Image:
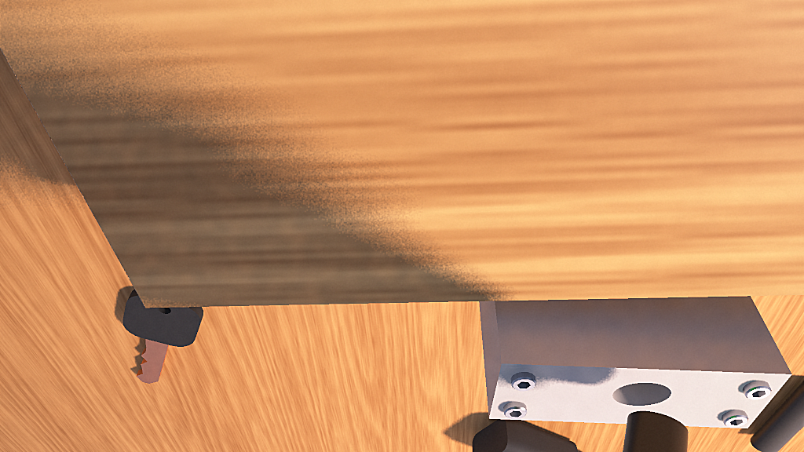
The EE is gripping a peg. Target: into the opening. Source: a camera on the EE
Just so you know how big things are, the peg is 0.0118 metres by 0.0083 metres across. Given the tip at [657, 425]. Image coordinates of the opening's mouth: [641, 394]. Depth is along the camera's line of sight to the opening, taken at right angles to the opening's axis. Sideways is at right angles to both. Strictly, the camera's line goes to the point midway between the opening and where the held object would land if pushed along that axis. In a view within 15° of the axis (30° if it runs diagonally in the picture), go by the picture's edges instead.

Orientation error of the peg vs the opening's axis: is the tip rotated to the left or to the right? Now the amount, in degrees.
right, 18°

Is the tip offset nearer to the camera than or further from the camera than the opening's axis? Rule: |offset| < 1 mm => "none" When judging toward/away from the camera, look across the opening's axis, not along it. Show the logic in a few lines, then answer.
Tip at [657, 425], opening at [641, 394]
Gap along the axis ≈ 10.8 mm
Pushed straight in, it lands at [643, 380]
Its miss has a component of 13.7 px nearer to the camera
Scale that way ≈ 2.4 px/mm
Offset = 13.7 / 2.4 = 5.7 mm
=> nearer

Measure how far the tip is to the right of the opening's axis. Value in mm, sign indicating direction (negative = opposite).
+1.2

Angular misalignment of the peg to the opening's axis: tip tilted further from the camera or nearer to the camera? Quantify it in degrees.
further, 11°

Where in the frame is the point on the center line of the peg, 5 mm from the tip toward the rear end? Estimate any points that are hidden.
[655, 446]

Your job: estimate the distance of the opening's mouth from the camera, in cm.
14.9 cm

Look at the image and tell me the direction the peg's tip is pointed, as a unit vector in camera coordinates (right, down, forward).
[0.39, -0.59, 0.71]

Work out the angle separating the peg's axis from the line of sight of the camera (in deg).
54°

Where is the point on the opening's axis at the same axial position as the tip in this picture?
[655, 439]
